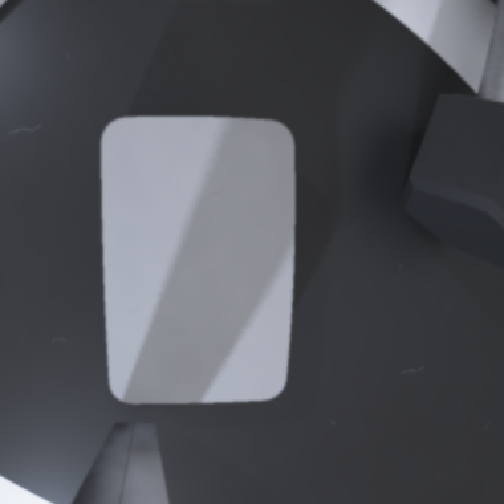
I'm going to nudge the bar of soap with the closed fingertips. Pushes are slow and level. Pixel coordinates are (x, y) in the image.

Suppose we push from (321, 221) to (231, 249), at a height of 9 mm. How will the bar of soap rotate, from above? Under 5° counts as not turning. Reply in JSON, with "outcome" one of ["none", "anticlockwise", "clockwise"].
{"outcome": "none"}
